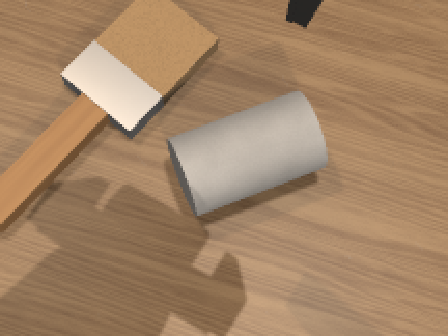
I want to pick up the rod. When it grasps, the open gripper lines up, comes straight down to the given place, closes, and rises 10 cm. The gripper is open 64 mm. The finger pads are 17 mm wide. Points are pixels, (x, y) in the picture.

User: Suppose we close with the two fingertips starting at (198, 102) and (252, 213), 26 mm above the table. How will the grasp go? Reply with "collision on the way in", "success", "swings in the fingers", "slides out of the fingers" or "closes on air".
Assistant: success
